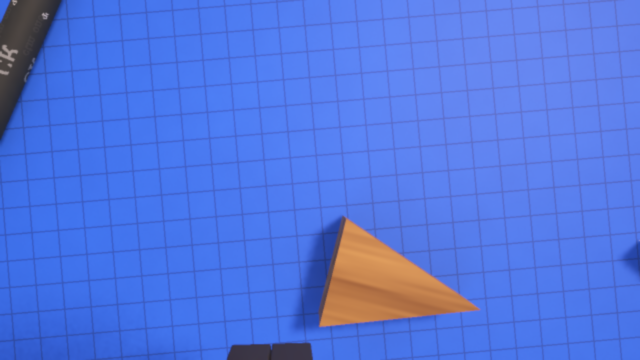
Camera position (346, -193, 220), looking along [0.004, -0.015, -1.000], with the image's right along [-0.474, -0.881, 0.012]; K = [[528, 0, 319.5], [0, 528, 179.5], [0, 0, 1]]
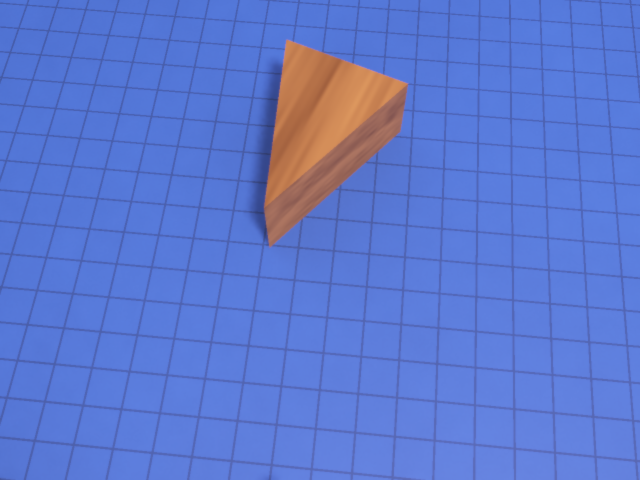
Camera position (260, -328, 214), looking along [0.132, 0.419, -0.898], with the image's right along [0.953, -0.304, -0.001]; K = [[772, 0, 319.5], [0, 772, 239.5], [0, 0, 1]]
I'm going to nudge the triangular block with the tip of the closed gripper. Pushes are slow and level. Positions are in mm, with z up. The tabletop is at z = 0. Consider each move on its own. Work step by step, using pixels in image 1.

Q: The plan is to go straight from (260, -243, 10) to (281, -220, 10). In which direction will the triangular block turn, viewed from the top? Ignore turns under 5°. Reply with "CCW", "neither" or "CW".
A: Center of mass: (378, 279)
Path: (525, 314) to (450, 296)
The line of the push goes through the center of mass.
That leaves almost no lever to turn it.
Answer: neither

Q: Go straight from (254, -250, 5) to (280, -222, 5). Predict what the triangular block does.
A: Center of mass: (378, 279)
Path: (542, 317) to (453, 294)
The line of the push goes through the center of mass.
That leaves almost no lever to turn it.
Answer: It slides along with almost no turn.

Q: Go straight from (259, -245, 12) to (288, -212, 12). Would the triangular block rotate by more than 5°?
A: Center of mass: (378, 279)
Path: (533, 317) to (425, 290)
The line of the push goes through the center of mass.
That leaves almost no lever to turn it.
Answer: No.

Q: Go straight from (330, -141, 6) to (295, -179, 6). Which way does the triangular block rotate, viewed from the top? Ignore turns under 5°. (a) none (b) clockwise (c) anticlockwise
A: Center of mass: (378, 279)
Path: (220, 281) to (342, 312)
Looking along the push, its line passes 17 mm right of the center of mass.
Pushing on the right turns it counterclockwise.
Answer: c

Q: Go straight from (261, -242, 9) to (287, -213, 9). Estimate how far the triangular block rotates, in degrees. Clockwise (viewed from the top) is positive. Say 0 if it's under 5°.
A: Center of mass: (378, 279)
Path: (522, 314) to (426, 290)
The line of the push goes through the center of mass.
That leaves almost no lever to turn it.
Answer: 0
